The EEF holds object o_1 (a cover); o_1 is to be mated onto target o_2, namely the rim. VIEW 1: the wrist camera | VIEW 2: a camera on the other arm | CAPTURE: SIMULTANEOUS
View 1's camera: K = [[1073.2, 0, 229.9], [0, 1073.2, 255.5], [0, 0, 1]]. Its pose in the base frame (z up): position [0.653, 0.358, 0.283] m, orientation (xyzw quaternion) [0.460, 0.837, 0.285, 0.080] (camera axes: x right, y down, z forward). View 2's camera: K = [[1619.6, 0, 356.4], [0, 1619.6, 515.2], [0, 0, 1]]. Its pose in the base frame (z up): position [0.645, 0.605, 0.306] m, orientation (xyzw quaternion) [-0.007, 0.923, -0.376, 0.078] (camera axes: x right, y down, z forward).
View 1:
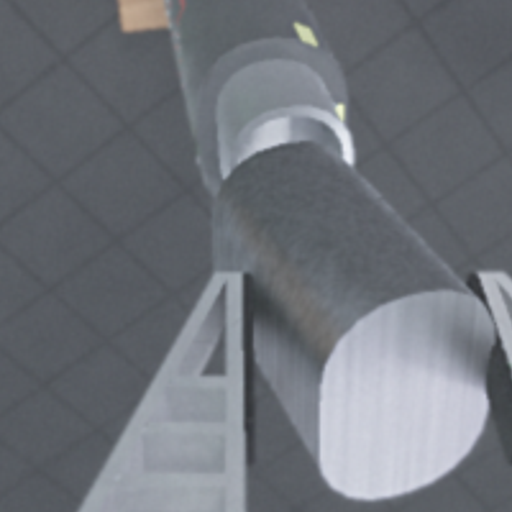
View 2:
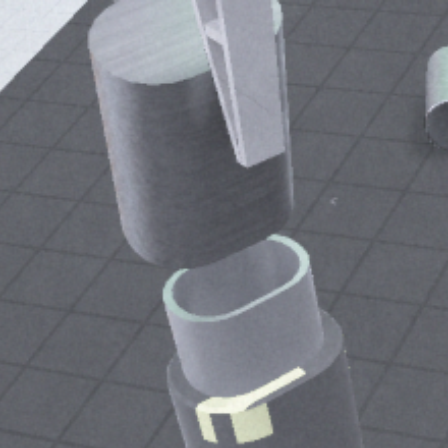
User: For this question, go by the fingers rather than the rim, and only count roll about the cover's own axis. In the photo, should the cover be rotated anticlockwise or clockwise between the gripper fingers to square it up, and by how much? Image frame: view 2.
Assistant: It should be rotated 2° clockwise between the fingers.
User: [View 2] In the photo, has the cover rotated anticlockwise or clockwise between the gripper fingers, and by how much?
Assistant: It has rotated 2° anticlockwise between the fingers.
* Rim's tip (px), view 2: (235, 277)
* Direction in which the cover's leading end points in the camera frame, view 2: [0.01, 0.58, 0.82]
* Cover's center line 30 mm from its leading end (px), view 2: (187, 43)
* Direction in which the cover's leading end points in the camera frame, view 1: [-0.33, -0.50, 0.80]
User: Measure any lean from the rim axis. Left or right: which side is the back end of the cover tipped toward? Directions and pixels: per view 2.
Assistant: Right
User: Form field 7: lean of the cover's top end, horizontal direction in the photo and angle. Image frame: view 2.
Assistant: Right, 5°
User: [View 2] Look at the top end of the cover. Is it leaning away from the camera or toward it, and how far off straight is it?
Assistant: Toward the camera, 11 degrees
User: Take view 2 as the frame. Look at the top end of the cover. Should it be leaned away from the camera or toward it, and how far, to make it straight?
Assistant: Away from the camera, 11 degrees
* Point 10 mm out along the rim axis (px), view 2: (222, 220)
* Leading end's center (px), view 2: (208, 213)
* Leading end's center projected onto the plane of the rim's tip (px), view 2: (222, 270)
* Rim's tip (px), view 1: (291, 185)
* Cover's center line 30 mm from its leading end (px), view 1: (395, 383)
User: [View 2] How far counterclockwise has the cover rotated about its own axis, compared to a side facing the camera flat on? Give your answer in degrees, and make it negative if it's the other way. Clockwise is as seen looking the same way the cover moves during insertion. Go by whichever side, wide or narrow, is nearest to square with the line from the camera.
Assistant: +25
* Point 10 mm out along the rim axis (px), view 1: (306, 226)
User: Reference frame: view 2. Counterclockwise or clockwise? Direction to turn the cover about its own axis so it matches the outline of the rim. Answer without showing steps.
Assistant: Counterclockwise
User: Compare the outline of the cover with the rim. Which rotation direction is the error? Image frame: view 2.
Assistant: Clockwise
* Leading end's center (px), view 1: (283, 234)
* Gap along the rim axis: 10.1 mm
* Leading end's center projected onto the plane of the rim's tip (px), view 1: (270, 192)
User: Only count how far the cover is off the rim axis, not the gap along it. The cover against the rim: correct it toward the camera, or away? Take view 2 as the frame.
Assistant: toward the camera
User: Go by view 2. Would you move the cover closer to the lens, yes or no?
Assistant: Yes
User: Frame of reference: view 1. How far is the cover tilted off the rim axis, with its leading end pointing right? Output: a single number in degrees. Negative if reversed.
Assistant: -12
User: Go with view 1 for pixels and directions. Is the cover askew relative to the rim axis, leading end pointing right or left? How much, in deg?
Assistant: Left, 12 deg
